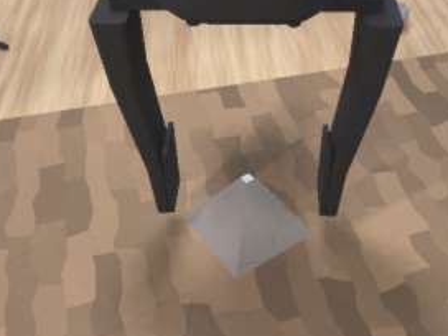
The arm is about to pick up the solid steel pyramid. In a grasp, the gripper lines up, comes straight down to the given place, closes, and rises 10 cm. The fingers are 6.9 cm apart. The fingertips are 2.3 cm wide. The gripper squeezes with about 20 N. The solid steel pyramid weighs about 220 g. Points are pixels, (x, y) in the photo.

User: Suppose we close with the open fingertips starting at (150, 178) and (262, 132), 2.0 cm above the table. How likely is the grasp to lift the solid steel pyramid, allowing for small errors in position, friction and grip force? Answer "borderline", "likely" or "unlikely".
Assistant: unlikely
